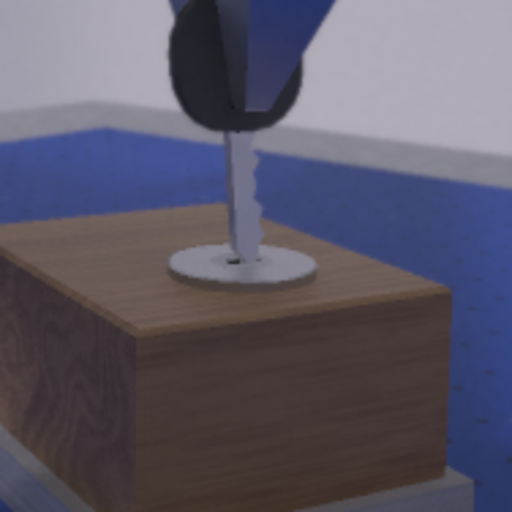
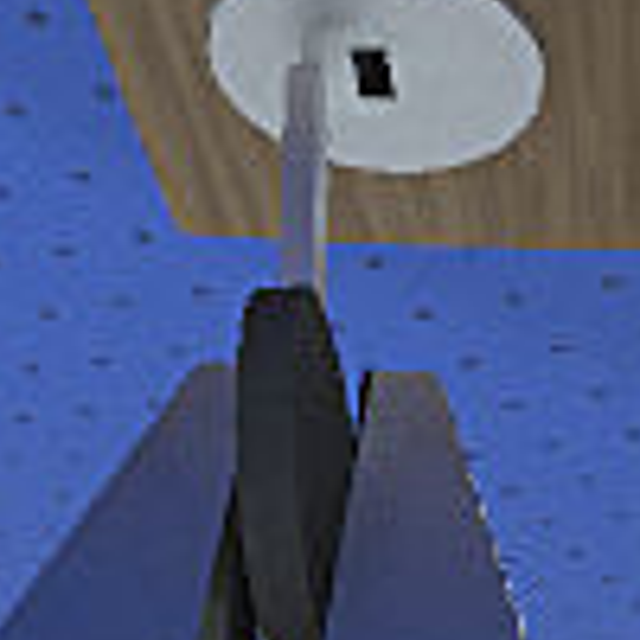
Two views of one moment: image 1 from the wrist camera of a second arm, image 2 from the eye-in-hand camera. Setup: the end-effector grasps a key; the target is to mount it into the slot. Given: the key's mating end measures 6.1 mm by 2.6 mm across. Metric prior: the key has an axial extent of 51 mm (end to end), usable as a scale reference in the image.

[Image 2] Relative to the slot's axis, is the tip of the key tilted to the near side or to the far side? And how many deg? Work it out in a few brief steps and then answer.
If it were straight, the key would be seen about 52° from end-on
It's seen about 50° from end-on
Its tail end leans 52 - 50 = 2° to the near side, so its tip points to the far side
=> Far side, 2°
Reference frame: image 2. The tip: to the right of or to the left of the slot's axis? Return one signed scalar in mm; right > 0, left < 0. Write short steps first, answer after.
Tip at x=308, y=69, slot at x=372, y=73
Gap along the axis ≈ 1.0 mm
Pushed straight in, it lands at x=310, y=60
Its miss has a component of 64.0 px left
Scale that way ≈ 12.29 px/mm
Offset = 64.0 / 12.29 = 5.2 mm
=> -5.2
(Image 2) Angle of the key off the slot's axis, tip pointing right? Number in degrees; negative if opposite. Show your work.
Tip at x=308, y=69
30 mm back along its center line: x=304, y=396
If it were straight, that would be at x=245, y=397
The difference has a component of 58.6 px right
At about 14.33 px/mm, that's 58.6 / 14.33 = 4.1 mm
Its tail end leans asin(4.1 / 30) = 8° that way, so its tip points left
=> -8
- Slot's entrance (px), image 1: x=242, y=261
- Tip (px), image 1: x=248, y=262
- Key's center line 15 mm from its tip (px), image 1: x=244, y=181
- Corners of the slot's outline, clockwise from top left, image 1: x=223, y=261, x=253, y=257, x=261, y=261, x=231, y=264
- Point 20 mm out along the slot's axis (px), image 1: x=244, y=155
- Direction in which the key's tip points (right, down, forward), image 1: [0.06, 1.00, 0.00]
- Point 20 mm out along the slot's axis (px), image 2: x=338, y=282
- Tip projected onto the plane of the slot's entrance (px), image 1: x=248, y=268
